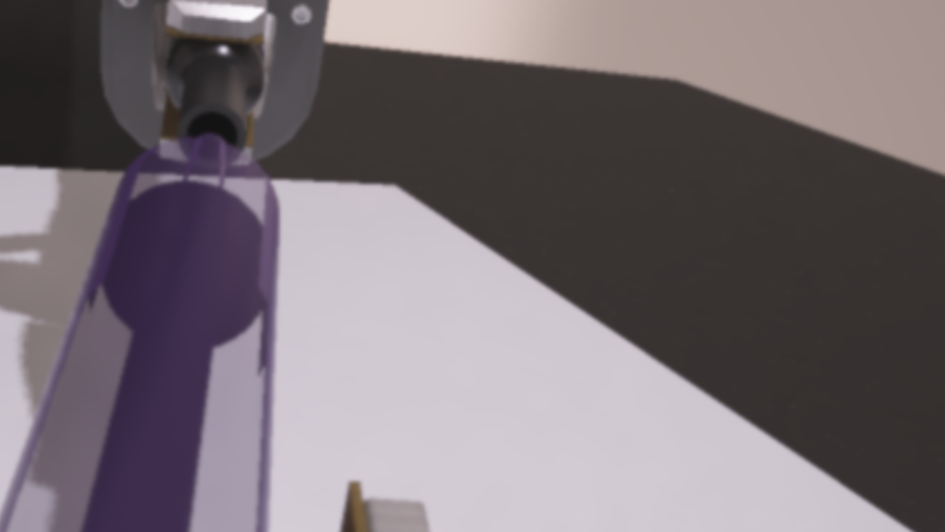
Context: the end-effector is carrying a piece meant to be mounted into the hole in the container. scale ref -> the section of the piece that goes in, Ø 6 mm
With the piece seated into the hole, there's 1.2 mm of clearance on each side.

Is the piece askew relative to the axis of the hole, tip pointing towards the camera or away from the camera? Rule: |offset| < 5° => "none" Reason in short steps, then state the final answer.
If it were straight, the piece would be seen about 22° from end-on
It's seen about 21° from end-on
Its back end leans 22 - 21 = 1° towards the camera, so its tip points away from the camera
Answer: none
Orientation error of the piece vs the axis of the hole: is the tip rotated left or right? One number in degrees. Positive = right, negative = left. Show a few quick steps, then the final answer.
Tip at [209, 149]
50 mm back along its center line: [176, 320]
If it were straight, that would be at [199, 332]
The difference has a component of 23.0 px left
At about 9.54 px/mm, that's 23.0 / 9.54 = 2.4 mm
Its back end leans asin(2.4 / 50) = 3° that way, so its tip points right
Answer: 3
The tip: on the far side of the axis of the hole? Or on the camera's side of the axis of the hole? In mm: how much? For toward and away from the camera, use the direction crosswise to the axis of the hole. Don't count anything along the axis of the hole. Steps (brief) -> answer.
Tip at [209, 149], hole at [212, 136]
Gap along the axis ≈ 17.5 mm
Pushed straight in, it lands at [212, 106]
Its miss has a component of 30.0 px towards the camera
Scale that way ≈ 6.04 px/mm
Offset = 30.0 / 6.04 = 5.0 mm
Answer: camera's side, 5.0 mm
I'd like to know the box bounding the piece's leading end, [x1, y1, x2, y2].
[193, 133, 226, 165]
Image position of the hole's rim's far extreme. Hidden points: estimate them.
[210, 160]
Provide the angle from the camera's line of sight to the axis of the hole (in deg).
22°
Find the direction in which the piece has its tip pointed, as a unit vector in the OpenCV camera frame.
[0.03, -0.50, 0.86]
